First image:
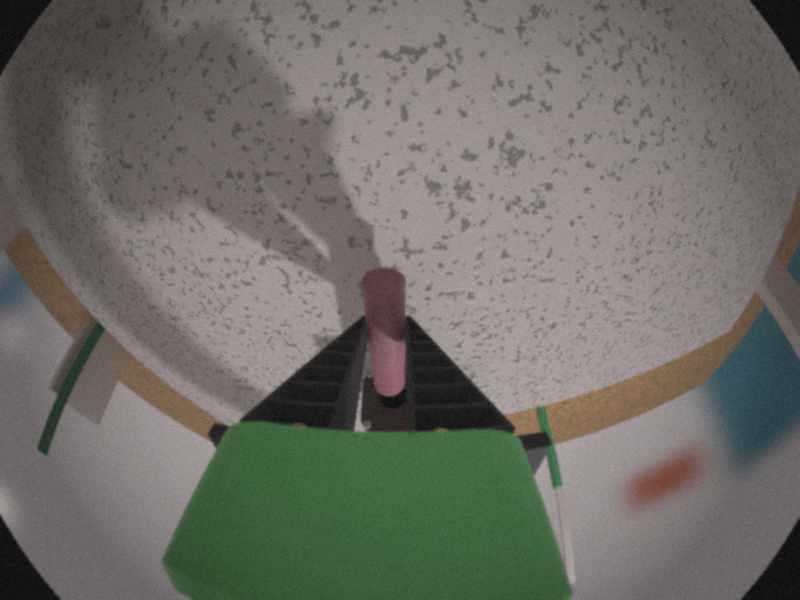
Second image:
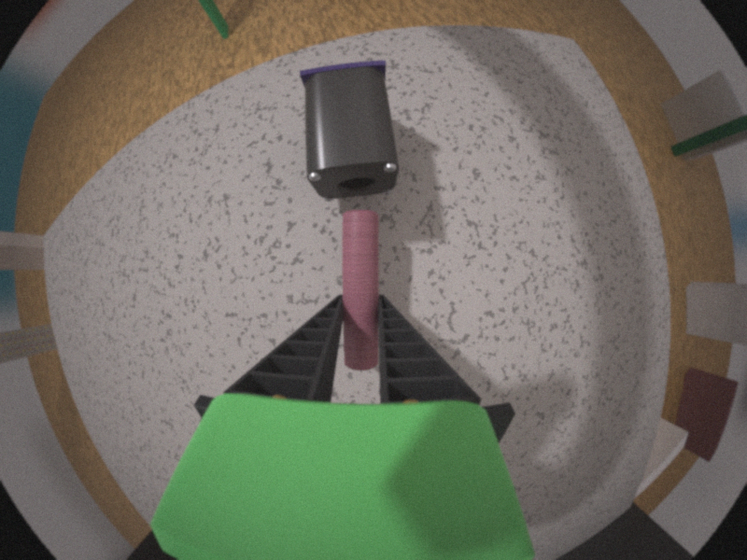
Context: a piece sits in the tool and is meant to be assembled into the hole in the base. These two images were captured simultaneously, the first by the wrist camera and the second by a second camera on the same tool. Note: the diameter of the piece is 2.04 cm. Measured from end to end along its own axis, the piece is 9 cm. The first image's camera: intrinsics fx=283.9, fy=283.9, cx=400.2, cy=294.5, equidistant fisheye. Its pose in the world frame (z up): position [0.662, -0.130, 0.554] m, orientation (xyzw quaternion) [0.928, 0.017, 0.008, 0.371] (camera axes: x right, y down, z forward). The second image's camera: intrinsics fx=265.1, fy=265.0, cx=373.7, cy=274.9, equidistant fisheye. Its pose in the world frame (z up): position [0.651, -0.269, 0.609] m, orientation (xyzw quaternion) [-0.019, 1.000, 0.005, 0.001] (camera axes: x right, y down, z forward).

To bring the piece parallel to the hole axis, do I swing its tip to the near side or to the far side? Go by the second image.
far side

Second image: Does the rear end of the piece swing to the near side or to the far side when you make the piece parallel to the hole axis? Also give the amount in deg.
near side, 3°

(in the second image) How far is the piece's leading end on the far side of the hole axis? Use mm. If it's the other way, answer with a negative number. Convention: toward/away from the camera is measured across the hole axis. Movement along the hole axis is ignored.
-0.1

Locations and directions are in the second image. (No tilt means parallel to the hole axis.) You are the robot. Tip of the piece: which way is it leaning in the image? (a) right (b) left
a

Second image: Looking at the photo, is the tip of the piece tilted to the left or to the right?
To the right.
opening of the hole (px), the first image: (392, 394)
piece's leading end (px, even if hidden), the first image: (389, 384)
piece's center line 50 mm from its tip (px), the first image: (386, 336)
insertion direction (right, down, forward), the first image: [0.11, 0.72, 0.69]
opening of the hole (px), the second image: (357, 185)
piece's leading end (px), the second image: (360, 212)
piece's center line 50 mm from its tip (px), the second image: (360, 300)
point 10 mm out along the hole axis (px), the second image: (359, 201)
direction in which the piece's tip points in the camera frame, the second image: [0.00, -1.00, -0.06]
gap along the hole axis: 16.8 mm
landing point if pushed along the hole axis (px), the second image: (357, 185)
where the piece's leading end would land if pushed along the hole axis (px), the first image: (392, 394)

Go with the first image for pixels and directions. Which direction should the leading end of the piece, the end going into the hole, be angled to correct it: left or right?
right

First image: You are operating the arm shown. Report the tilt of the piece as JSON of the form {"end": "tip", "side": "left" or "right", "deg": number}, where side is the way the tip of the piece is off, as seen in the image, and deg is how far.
{"end": "tip", "side": "left", "deg": 7}
